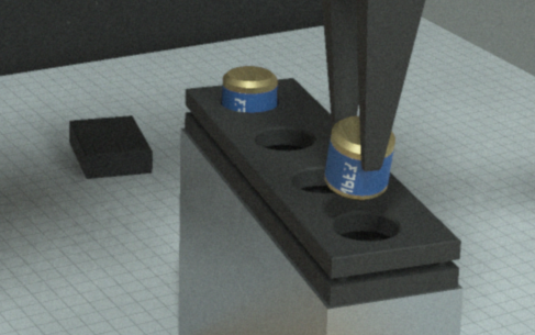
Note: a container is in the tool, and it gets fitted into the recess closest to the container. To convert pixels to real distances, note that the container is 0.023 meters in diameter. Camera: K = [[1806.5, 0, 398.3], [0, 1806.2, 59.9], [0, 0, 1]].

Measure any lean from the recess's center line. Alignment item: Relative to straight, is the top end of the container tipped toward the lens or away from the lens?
The top end is tipped 12° toward the lens.

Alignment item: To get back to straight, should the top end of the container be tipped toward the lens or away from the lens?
The top end should be tipped 12° away from the lens.

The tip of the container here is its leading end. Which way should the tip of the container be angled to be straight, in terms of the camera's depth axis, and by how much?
Toward the camera, 12°

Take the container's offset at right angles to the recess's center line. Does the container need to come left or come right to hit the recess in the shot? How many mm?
Right, 5 mm

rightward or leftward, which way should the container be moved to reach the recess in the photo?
rightward

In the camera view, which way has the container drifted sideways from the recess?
To the left

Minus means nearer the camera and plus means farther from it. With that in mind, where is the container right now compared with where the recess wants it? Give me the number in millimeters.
+3 mm

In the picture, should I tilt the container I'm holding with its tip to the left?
No

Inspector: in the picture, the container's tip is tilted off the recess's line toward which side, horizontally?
Left
